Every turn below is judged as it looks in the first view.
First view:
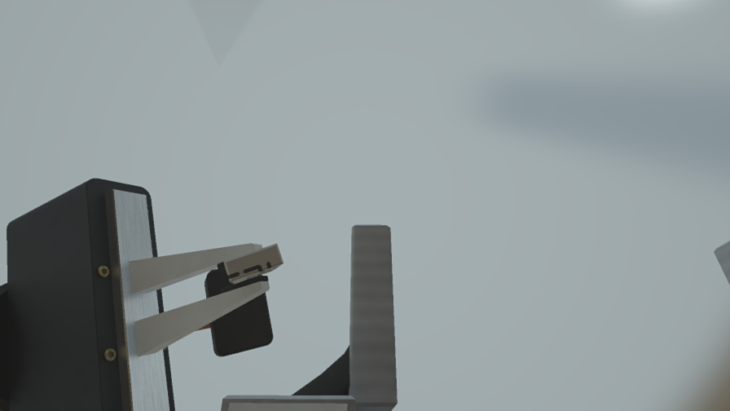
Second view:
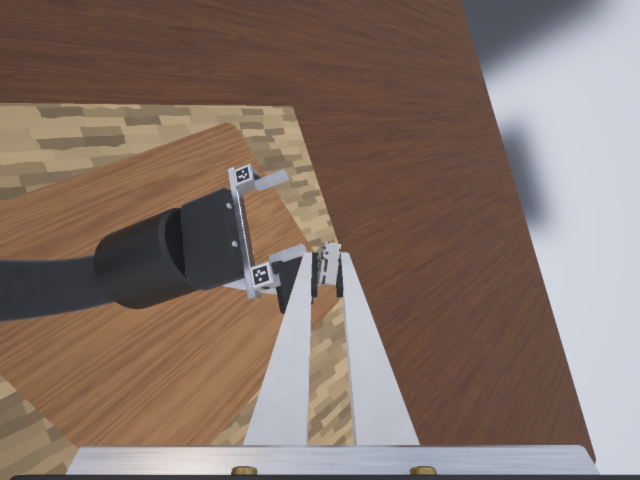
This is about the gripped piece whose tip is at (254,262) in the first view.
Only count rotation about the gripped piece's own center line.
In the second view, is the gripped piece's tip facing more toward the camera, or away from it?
away
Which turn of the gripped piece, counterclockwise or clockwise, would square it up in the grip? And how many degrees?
clockwise, 8 deg
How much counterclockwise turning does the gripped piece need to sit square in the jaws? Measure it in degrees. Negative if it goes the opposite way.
-8
